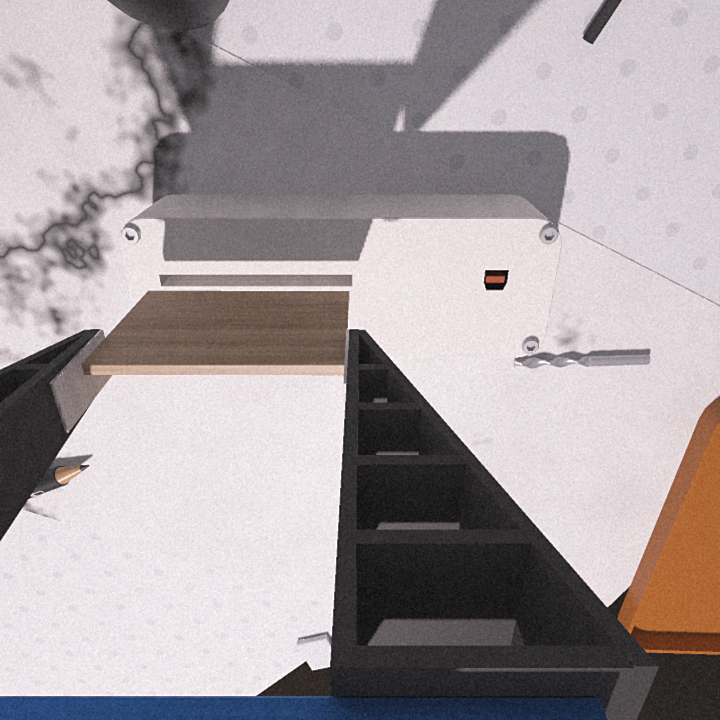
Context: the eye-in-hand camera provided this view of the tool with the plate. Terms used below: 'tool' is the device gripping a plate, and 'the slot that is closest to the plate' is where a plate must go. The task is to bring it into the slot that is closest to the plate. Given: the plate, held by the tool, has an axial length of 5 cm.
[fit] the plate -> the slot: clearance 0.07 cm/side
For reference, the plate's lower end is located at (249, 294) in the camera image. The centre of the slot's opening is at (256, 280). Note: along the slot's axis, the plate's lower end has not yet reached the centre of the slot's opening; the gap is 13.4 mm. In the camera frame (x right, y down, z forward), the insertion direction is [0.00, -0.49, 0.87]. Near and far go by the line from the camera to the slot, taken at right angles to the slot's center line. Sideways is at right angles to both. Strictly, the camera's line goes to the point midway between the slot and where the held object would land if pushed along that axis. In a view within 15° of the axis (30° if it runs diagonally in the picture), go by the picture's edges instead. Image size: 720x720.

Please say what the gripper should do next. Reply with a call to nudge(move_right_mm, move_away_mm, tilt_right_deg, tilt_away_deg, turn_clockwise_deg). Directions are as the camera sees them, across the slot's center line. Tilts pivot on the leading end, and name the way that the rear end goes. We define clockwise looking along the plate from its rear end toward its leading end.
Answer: nudge(0.1, 0.0, 0, 0, 0)
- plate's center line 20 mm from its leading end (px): (237, 320)
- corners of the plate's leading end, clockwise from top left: (148, 290), (349, 290), (349, 299), (150, 299)
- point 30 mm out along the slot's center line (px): (239, 315)
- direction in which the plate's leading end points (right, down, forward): [0.00, -0.49, 0.87]
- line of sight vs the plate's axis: 25°
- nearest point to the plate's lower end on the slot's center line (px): (249, 294)
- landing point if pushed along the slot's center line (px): (256, 280)
